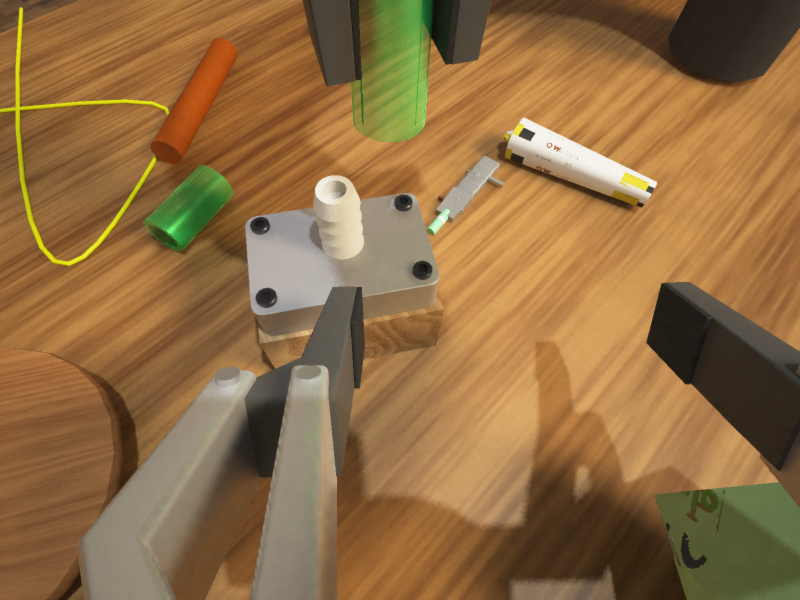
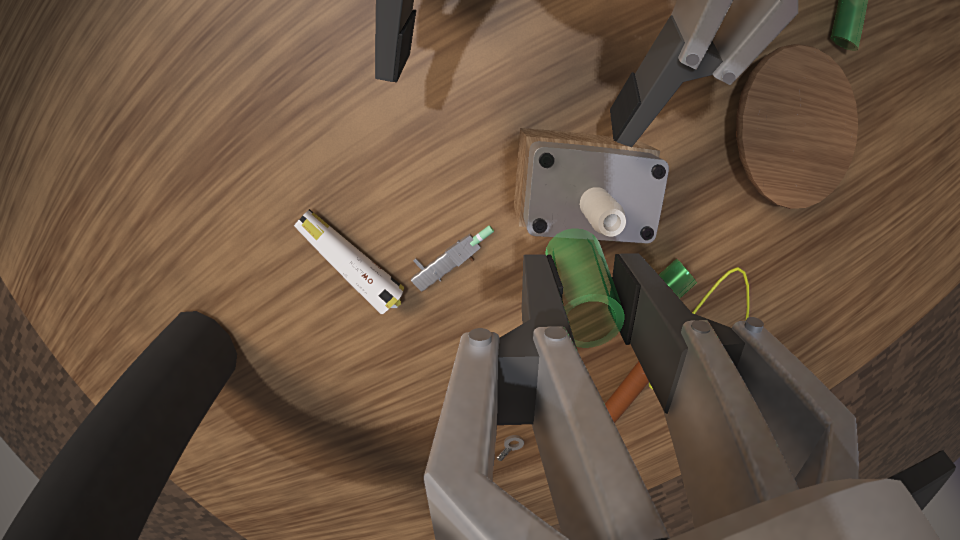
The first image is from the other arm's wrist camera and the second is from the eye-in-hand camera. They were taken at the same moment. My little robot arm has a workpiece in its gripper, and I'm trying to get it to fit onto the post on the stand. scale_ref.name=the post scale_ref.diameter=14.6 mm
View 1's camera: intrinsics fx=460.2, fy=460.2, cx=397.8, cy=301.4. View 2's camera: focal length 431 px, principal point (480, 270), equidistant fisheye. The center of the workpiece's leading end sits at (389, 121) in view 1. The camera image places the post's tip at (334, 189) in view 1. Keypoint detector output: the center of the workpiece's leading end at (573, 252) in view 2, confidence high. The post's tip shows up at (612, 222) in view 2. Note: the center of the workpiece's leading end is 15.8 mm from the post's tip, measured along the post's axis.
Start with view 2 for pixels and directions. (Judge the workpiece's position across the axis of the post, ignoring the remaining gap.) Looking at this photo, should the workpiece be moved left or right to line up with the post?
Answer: It should be moved right.
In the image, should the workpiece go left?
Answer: No
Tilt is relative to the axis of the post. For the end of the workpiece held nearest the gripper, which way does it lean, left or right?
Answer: left
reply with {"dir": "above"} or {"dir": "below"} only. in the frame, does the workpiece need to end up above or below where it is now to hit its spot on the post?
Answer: {"dir": "above"}
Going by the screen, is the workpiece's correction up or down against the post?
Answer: The correction is up on the screen.
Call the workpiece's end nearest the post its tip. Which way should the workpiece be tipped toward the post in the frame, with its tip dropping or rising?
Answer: dropping
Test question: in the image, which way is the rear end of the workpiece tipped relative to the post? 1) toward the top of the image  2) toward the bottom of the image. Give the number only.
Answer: 2
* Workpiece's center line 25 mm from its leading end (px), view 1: (390, 24)
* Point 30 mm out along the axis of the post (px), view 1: (320, 102)
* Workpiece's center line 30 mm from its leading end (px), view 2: (586, 305)
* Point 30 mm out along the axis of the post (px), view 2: (637, 253)
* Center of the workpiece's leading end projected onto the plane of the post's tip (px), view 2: (565, 236)
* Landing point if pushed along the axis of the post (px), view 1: (389, 163)
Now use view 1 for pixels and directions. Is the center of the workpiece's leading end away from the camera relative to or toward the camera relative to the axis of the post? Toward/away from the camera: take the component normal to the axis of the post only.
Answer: Away
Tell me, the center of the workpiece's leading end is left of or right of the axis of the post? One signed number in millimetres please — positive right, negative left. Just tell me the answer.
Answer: 17.2
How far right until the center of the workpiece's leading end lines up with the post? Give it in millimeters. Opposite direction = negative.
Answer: -17.2
